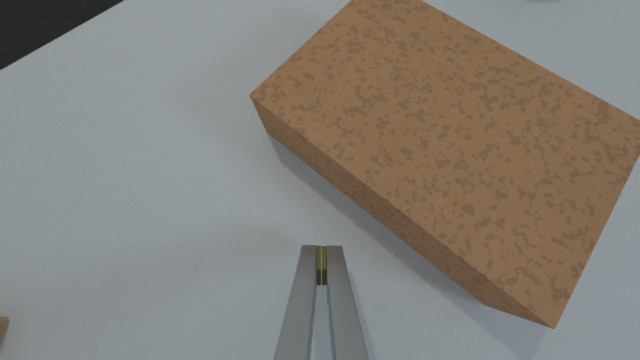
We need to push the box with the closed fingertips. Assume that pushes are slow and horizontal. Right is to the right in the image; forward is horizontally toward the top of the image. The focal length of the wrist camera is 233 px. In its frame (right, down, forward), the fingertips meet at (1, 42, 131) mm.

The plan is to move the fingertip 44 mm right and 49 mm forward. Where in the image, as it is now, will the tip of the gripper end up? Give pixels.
(392, 171)

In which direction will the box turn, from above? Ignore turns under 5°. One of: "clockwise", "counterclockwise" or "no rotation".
no rotation

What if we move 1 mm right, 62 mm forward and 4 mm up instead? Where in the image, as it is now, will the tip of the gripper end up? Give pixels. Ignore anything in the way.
(323, 149)

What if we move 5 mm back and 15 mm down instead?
(321, 261)

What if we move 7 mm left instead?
(309, 253)

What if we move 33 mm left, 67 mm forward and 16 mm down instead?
(275, 155)

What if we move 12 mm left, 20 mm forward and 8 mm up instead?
(300, 215)
